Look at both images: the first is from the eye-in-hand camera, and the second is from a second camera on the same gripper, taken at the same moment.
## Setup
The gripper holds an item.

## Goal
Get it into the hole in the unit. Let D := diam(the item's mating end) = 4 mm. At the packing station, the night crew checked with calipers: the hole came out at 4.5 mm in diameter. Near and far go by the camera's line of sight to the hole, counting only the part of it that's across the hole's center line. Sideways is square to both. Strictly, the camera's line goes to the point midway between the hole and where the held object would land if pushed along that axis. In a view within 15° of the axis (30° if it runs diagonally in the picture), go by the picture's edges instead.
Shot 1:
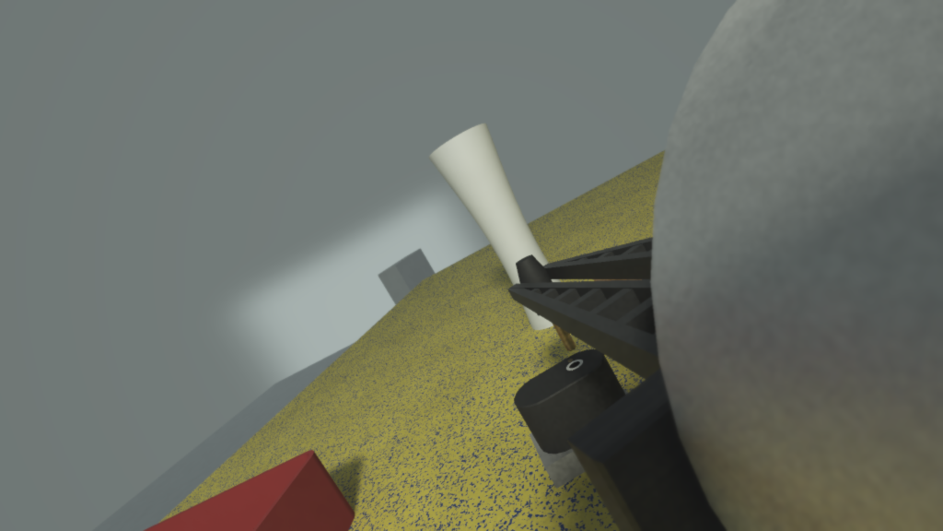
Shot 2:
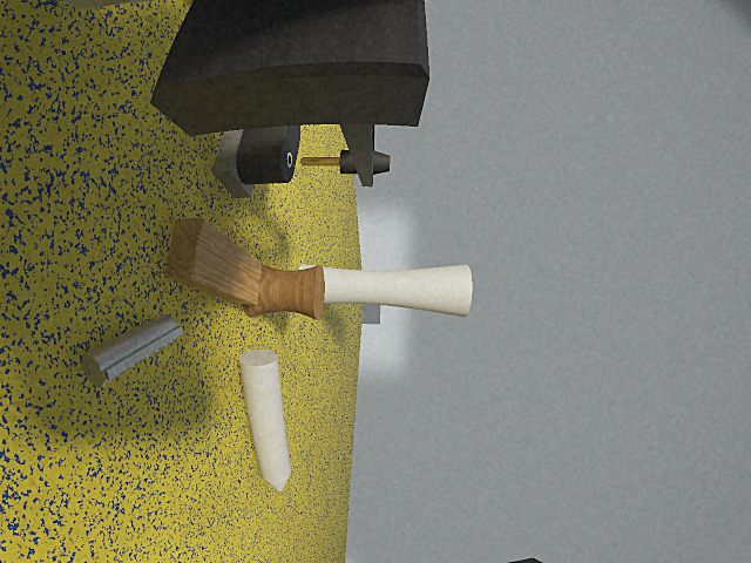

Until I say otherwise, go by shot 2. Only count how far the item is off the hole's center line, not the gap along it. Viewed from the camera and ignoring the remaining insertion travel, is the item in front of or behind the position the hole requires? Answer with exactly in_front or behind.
in_front
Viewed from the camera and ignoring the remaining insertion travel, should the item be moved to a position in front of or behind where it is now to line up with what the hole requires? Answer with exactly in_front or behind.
behind
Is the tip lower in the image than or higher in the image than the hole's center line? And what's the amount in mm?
Lower, 1.2 mm
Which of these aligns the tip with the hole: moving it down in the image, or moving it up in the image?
Up
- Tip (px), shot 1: (571, 349)
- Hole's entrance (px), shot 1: (574, 364)
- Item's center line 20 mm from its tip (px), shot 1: (547, 303)
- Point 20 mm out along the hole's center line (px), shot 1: (550, 320)
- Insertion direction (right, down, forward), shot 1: [0.49, 0.86, 0.12]
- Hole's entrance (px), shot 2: (289, 159)
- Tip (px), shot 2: (301, 161)
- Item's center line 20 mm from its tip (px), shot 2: (346, 161)
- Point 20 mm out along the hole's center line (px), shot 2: (332, 158)
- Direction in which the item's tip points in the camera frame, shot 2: [-1.00, -0.06, 0.04]
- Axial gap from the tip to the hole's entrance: 6.3 mm
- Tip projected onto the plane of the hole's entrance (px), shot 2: (288, 162)
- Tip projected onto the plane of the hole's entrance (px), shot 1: (579, 362)
